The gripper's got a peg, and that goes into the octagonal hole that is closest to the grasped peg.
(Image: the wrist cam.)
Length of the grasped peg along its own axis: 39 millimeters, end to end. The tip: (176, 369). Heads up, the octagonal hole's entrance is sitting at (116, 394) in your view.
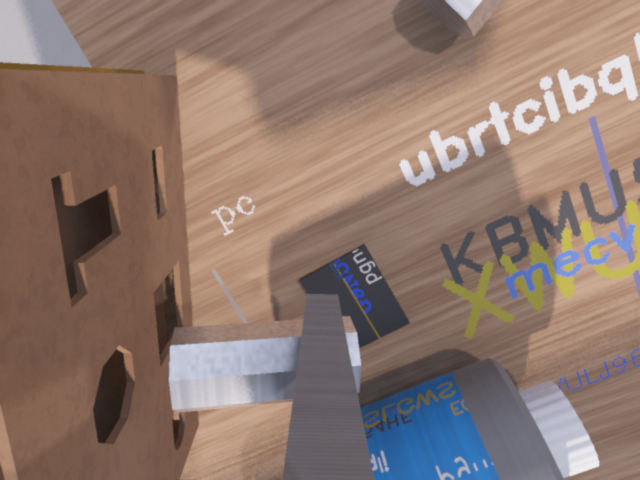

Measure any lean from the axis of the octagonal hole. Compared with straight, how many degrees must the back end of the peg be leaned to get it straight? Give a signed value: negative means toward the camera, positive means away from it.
-6.7°
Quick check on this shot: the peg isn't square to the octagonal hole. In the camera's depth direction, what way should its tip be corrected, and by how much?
Away from the camera, 6.7°
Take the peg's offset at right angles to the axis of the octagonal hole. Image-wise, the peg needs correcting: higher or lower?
Lower
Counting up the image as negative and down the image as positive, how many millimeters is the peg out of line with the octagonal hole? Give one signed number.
-5.2 mm
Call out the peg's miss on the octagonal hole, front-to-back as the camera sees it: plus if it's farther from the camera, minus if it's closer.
+6.7 mm
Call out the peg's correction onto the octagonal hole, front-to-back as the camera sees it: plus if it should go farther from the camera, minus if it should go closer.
-6.7 mm
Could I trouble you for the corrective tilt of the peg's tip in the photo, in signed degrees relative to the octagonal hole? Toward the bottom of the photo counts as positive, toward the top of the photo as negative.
-6.4°
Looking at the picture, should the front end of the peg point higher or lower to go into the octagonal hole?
higher
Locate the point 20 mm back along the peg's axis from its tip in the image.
(268, 362)
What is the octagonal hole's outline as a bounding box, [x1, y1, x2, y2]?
[93, 346, 134, 444]
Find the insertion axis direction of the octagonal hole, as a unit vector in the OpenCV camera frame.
[-1.00, -0.03, -0.01]
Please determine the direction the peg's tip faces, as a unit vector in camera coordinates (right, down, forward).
[-0.99, 0.04, -0.16]
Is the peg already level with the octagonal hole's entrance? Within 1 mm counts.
no
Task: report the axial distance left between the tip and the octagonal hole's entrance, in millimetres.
9.5
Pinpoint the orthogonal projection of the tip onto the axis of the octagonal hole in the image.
(163, 395)
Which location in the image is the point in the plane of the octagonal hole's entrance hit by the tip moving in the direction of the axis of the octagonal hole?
(132, 368)
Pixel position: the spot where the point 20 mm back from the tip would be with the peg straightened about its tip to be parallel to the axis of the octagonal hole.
(267, 372)
